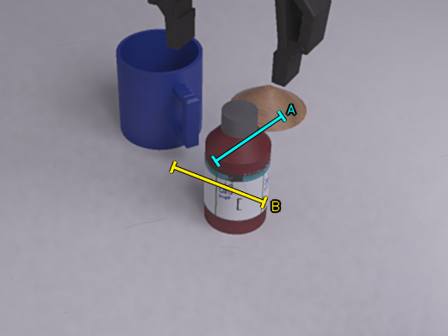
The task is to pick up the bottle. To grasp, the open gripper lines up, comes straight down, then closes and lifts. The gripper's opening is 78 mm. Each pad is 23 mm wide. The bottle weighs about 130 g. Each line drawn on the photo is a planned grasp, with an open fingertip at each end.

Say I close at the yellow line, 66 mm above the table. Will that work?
No.
